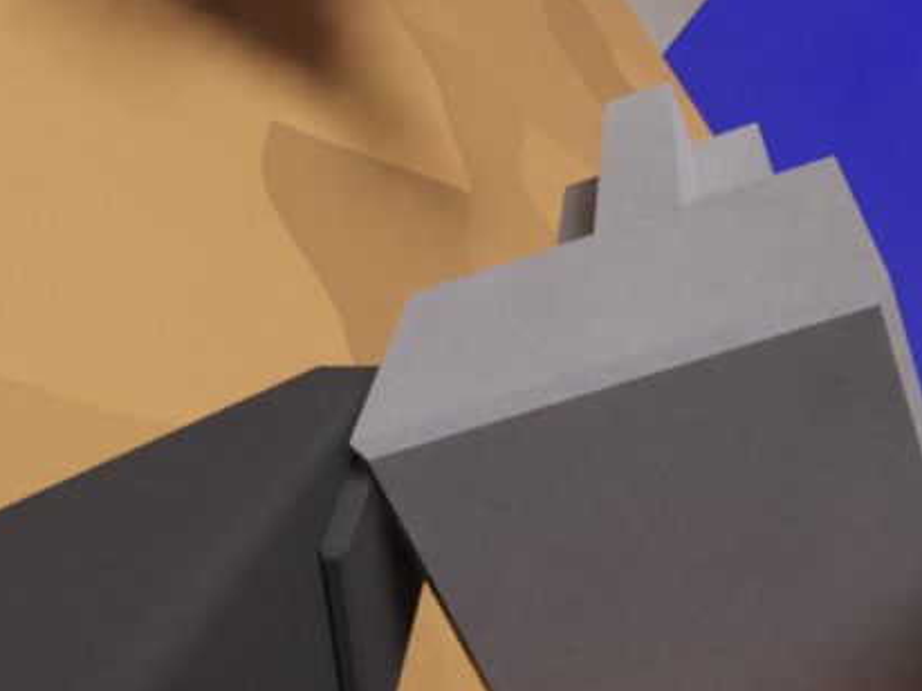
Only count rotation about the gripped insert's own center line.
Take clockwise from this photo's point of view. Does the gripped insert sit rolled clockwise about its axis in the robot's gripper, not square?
no
